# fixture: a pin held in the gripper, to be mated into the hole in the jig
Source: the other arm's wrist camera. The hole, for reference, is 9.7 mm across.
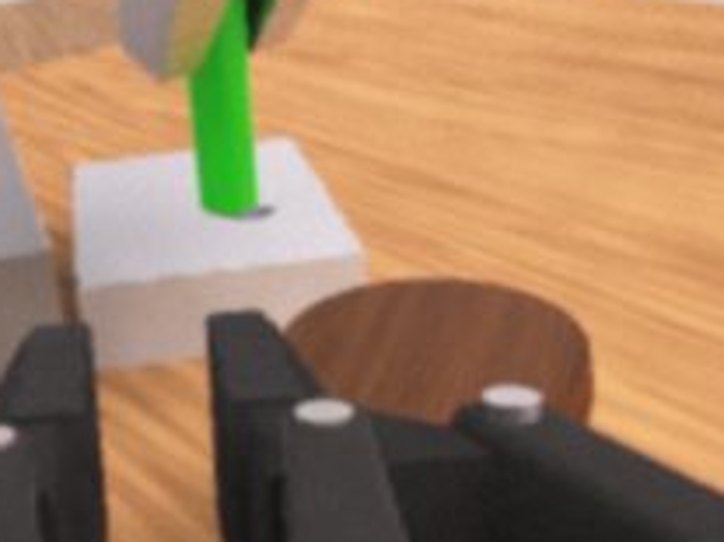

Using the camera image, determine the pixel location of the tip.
[229, 207]
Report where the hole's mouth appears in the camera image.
[250, 210]
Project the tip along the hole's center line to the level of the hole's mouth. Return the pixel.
[239, 312]
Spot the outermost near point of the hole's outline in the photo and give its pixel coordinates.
[251, 219]
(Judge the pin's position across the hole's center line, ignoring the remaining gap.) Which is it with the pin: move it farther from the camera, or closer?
Move it farther from the camera, 46.7 mm.
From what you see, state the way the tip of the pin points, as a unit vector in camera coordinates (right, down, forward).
[0.10, 0.88, 0.46]
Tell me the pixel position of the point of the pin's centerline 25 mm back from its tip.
[215, 48]
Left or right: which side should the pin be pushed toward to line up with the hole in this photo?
right
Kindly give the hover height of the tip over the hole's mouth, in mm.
18.7 mm
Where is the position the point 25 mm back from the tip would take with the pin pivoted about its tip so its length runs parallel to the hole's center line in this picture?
[215, 48]
